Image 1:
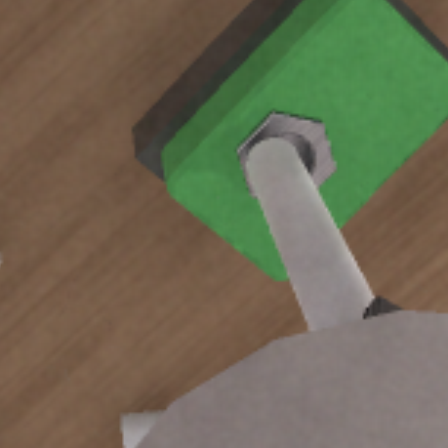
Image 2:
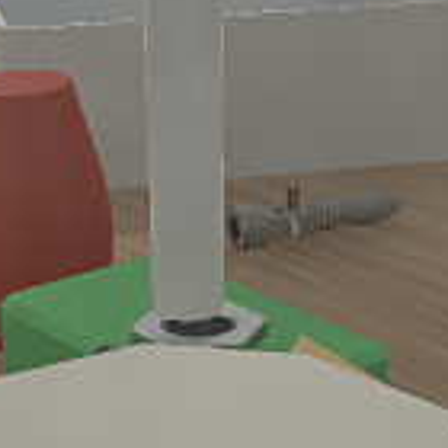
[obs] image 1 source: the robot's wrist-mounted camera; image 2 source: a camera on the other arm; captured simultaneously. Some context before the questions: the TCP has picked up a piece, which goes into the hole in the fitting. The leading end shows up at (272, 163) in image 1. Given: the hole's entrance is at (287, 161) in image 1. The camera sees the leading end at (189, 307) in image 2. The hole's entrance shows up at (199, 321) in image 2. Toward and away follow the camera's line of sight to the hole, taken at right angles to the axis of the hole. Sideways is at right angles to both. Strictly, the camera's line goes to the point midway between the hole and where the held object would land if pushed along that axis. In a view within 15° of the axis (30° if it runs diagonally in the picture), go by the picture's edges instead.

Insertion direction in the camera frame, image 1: [-0.26, -0.46, 0.85]
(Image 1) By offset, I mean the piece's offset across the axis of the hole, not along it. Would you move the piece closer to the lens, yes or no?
No
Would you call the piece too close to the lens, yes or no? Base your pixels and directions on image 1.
Yes
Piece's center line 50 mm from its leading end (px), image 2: (182, 30)
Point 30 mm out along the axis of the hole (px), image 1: (309, 203)
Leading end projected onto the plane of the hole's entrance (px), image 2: (189, 330)
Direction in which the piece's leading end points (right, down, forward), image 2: [0.03, 0.91, 0.41]
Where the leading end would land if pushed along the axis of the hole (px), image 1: (270, 157)
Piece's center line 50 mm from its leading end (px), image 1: (308, 241)
